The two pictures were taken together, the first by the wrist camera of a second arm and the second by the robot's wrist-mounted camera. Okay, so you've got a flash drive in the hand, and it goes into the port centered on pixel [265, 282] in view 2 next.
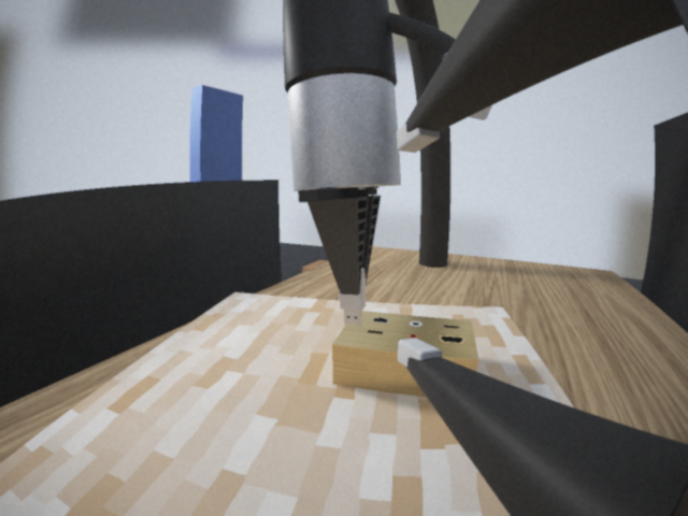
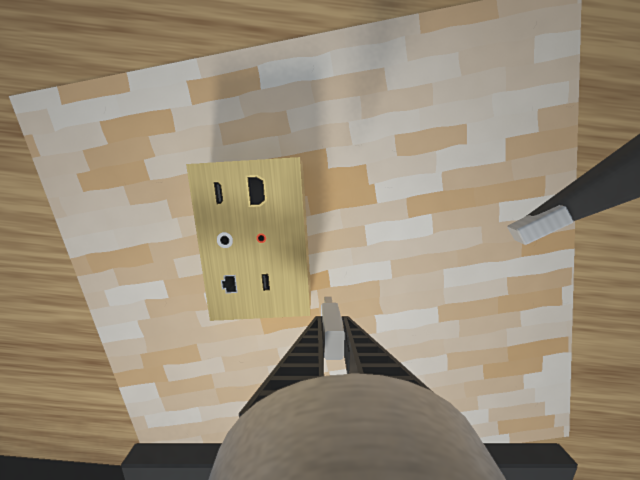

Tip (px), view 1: (353, 323)
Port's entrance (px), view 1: (375, 332)
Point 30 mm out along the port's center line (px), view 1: (376, 298)
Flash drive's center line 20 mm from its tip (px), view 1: (352, 296)
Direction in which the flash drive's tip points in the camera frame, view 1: [0.04, 0.97, 0.24]
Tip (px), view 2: (327, 305)
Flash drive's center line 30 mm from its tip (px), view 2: (332, 334)
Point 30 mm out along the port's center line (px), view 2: (255, 300)
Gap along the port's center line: 25 mm
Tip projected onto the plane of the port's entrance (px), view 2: (326, 289)
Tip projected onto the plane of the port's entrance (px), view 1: (352, 355)
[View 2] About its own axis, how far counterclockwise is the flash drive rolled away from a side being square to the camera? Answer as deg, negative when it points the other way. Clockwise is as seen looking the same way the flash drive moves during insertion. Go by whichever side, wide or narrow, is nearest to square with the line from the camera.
-9
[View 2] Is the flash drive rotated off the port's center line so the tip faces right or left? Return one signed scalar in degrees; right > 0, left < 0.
-2
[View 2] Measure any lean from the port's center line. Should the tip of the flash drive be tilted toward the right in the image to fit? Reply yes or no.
yes
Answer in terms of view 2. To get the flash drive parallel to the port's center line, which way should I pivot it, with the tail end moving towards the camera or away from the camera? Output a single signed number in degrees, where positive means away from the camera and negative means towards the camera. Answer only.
-2
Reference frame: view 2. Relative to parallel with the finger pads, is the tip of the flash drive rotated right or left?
Left
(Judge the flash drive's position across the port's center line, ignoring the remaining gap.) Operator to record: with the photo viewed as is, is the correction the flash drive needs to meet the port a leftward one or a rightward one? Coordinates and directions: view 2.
Leftward
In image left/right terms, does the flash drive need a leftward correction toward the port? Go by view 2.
Yes
